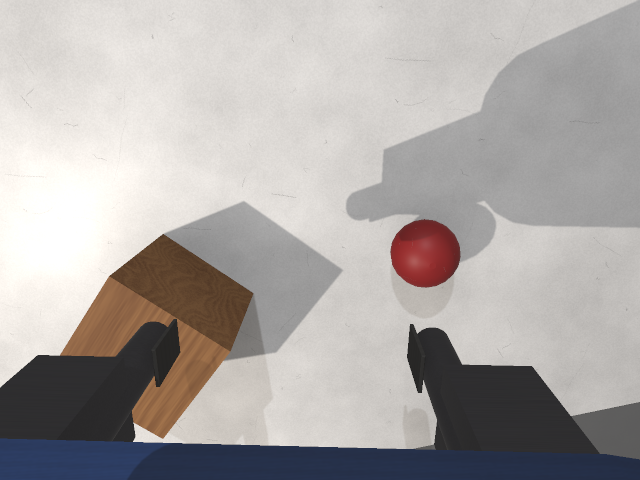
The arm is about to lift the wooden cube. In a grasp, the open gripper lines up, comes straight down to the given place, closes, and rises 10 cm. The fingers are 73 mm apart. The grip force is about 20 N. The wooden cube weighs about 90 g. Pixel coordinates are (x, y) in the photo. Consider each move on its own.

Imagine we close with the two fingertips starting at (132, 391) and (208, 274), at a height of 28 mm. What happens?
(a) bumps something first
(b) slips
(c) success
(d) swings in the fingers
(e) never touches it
c

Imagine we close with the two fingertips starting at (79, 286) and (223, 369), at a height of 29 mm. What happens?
It's held firmly, and lifts cleanly.

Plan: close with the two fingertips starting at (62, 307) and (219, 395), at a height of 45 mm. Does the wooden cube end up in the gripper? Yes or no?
Yes

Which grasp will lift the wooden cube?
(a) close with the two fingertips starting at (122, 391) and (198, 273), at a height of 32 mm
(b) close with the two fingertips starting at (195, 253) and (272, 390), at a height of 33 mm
(a)

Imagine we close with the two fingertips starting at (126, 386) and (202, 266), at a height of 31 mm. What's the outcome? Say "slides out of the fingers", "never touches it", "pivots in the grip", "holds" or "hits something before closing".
holds

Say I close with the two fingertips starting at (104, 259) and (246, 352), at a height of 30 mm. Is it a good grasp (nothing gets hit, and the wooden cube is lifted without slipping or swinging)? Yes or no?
Yes
